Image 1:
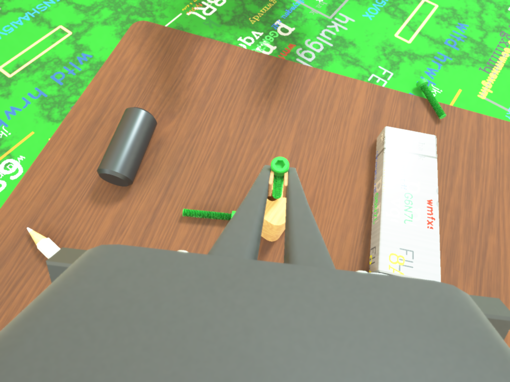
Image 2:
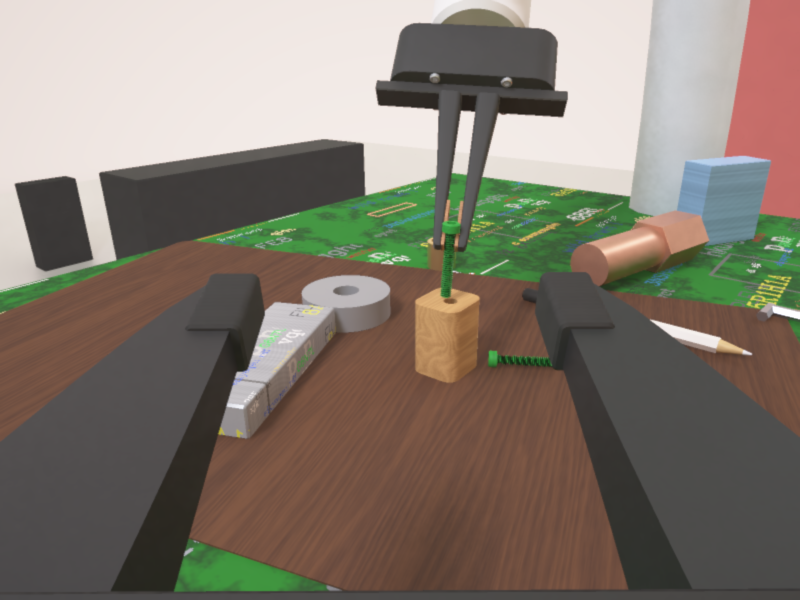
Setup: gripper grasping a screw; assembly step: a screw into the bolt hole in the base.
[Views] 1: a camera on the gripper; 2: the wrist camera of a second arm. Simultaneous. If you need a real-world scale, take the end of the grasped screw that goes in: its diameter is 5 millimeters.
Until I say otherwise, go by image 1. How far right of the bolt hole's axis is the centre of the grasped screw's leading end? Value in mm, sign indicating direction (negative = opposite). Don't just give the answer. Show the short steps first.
Tip at [277, 194], bolt hole at [272, 195]
Gap along the axis ≈ 2.3 mm
Pushed straight in, it lands at [276, 196]
Its miss has a component of 4.5 px right
Scale that way ≈ 1.89 px/mm
Offset = 4.5 / 1.89 = 2.4 mm
So: +2.4
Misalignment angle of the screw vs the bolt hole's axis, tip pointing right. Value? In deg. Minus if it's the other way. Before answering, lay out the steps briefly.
Tip at [277, 194]
30 mm back along its center line: [279, 168]
If it were straight, that would be at [283, 168]
The difference has a component of 4.0 px left
At about 2.32 px/mm, that's 4.0 / 2.32 = 1.7 mm
Its top leans asin(1.7 / 30) = 3° that way, so its tip points right
So: +3
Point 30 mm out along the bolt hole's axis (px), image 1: [277, 169]
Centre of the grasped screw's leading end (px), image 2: [445, 295]
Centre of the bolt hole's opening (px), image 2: [450, 301]
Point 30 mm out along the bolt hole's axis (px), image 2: [452, 236]
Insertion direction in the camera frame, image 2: [0.01, 0.92, 0.38]
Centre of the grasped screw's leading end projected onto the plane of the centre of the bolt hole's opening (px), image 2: [445, 300]
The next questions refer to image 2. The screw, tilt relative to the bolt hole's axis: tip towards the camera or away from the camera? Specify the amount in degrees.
0 deg
